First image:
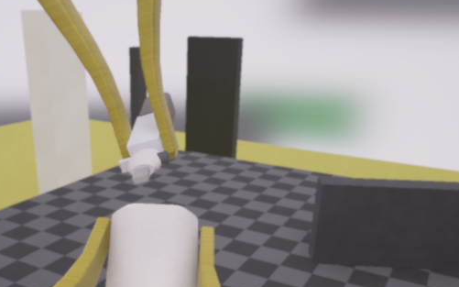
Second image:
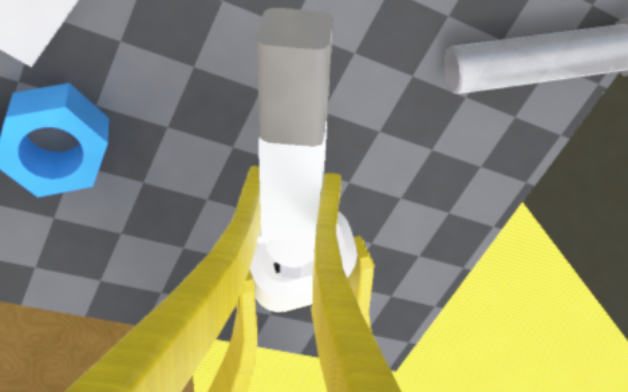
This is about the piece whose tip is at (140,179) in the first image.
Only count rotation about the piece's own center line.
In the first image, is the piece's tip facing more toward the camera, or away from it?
toward
